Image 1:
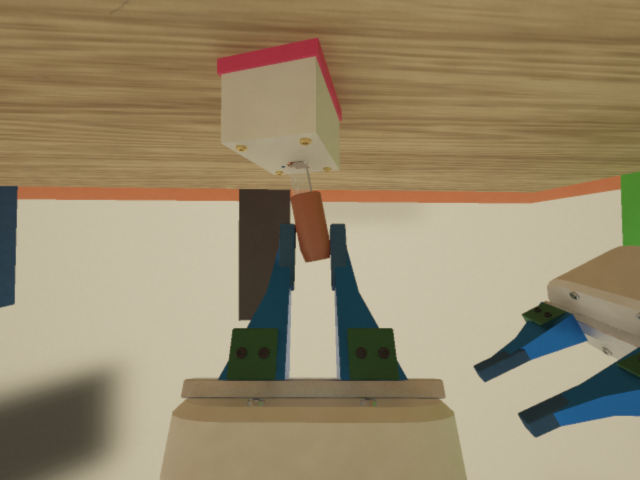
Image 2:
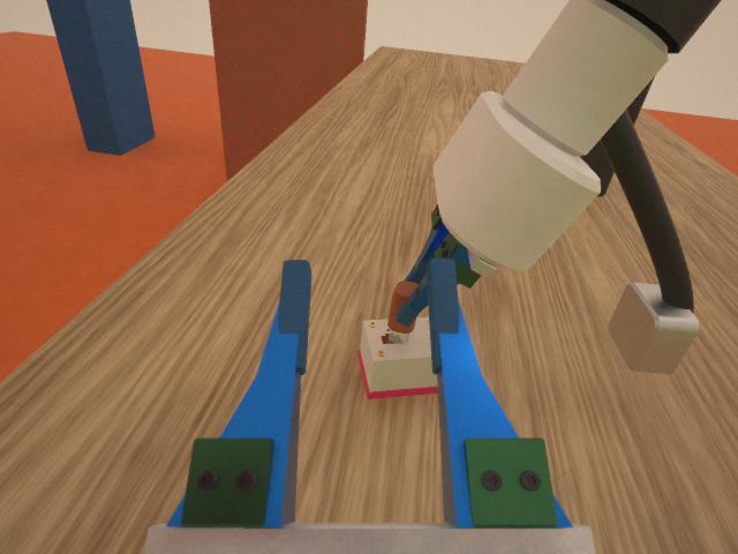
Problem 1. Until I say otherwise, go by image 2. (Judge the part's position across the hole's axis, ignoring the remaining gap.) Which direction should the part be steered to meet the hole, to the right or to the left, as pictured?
It should be steered to the left.

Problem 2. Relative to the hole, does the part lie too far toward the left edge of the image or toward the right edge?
It lies too far toward the right edge.

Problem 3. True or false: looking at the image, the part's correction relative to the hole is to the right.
False

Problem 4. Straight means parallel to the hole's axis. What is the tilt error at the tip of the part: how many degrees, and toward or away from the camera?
10.5° away from the camera

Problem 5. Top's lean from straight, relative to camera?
10.5° toward the camera.

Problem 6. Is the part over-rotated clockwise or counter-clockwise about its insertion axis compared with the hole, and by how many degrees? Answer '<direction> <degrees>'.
clockwise 18.1

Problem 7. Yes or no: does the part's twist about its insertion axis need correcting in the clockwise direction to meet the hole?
No

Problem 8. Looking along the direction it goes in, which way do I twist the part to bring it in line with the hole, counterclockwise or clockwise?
Twist it 18.1° counterclockwise.
